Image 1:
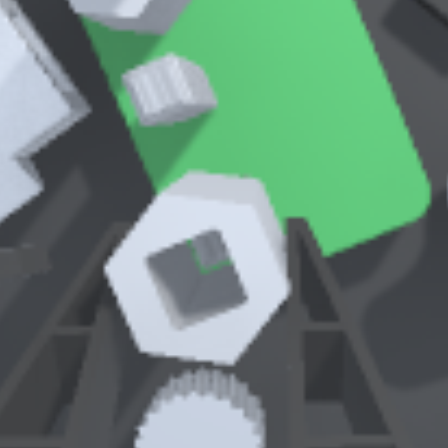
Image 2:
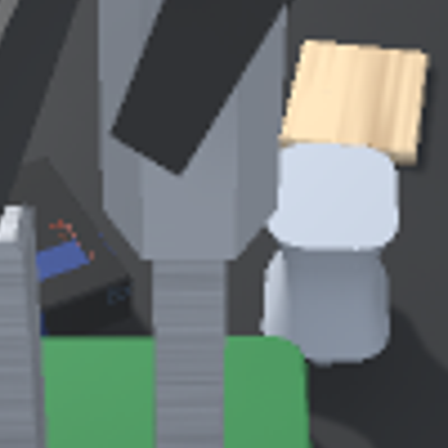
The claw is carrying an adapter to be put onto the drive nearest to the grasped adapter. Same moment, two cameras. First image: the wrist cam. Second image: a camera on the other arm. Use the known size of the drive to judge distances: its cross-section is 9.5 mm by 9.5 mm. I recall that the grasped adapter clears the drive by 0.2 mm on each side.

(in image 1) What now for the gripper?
It's lined up and straight, so push it straight on.
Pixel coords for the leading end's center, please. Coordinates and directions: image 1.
(218, 235)
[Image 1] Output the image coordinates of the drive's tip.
(217, 234)
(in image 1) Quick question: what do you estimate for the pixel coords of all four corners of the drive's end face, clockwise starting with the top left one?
(186, 221), (230, 202), (249, 247), (205, 265)
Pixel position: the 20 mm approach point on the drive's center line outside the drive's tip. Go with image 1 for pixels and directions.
(208, 250)
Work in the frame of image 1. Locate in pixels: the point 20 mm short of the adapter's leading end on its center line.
(209, 252)
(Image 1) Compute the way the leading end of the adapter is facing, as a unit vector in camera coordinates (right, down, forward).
[0.09, -0.15, 0.99]
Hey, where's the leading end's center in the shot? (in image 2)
(190, 210)
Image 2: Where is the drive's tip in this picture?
(190, 222)
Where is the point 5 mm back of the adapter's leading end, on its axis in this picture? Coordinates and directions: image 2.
(191, 180)
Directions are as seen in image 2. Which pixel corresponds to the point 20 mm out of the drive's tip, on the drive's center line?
(190, 96)
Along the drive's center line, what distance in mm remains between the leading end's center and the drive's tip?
1.8 mm
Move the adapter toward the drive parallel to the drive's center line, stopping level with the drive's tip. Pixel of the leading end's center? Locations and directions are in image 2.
(190, 221)
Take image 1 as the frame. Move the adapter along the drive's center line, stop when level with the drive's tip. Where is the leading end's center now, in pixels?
(218, 234)
